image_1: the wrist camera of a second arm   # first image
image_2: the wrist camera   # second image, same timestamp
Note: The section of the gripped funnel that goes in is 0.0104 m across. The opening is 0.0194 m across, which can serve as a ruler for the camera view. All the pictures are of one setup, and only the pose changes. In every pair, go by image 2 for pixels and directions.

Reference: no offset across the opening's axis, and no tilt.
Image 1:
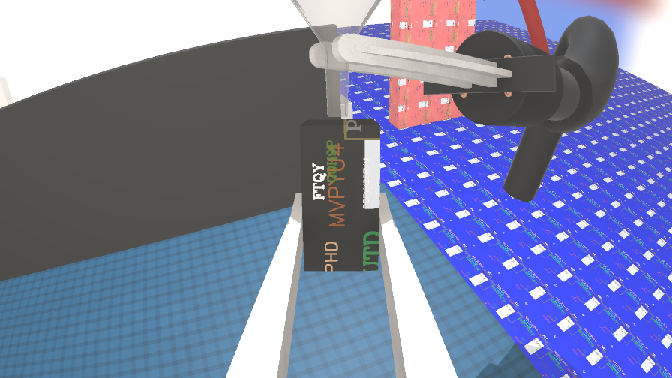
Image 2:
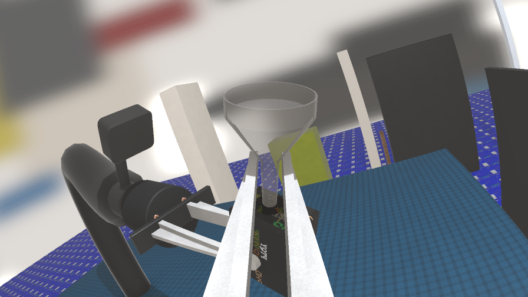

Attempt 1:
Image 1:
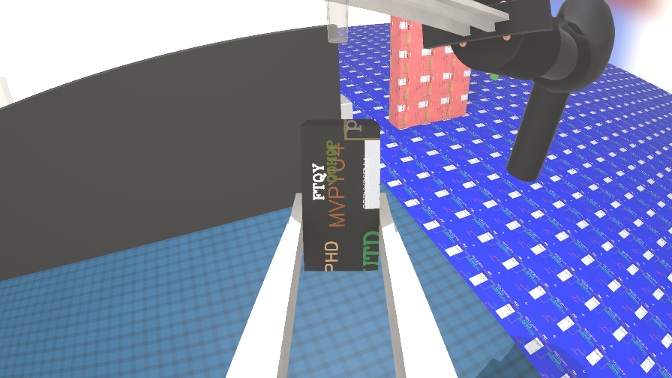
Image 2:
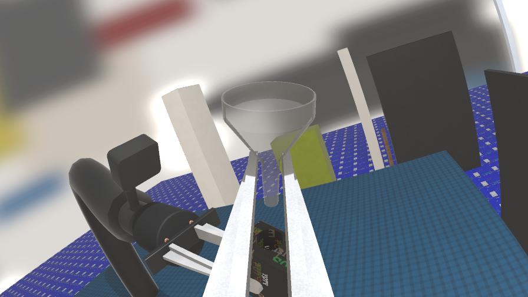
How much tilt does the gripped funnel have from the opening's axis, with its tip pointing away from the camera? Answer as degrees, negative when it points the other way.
0
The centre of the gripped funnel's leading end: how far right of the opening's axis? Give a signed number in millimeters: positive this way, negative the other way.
1.3
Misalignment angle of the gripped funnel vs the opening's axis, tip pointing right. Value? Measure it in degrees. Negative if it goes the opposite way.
0

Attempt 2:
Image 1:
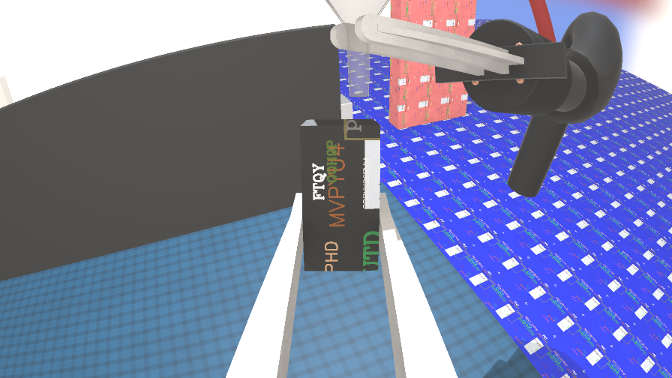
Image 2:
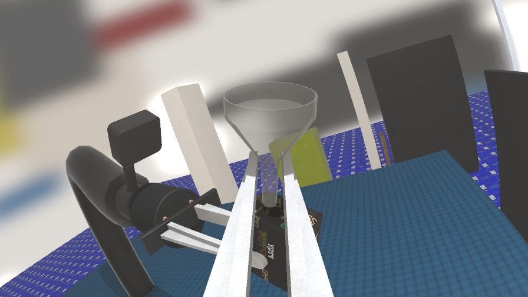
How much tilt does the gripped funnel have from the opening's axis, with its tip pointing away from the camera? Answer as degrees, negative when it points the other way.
0
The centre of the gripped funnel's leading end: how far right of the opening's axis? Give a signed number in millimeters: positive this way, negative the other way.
-4.2
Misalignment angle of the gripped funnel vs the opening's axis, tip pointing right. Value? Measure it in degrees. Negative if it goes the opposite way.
0

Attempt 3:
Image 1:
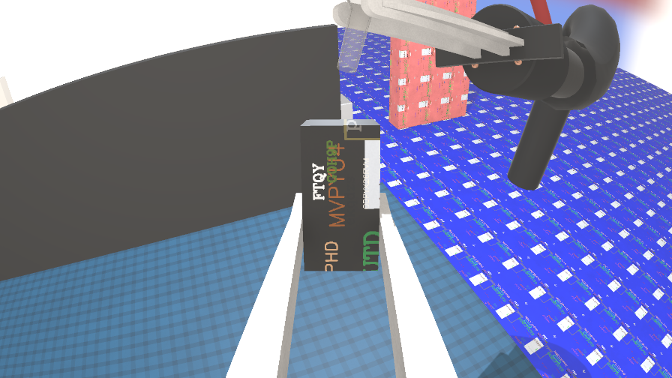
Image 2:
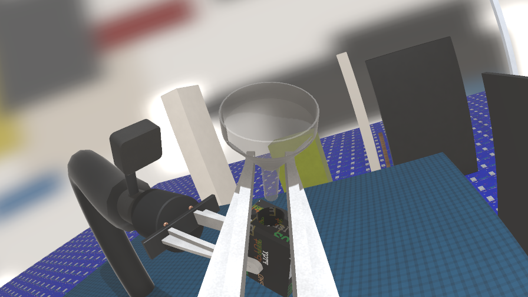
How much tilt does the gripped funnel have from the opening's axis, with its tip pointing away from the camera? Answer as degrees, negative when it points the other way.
16
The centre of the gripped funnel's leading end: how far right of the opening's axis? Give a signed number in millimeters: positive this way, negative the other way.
0.1
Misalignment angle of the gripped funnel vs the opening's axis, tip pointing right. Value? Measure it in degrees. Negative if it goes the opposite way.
1
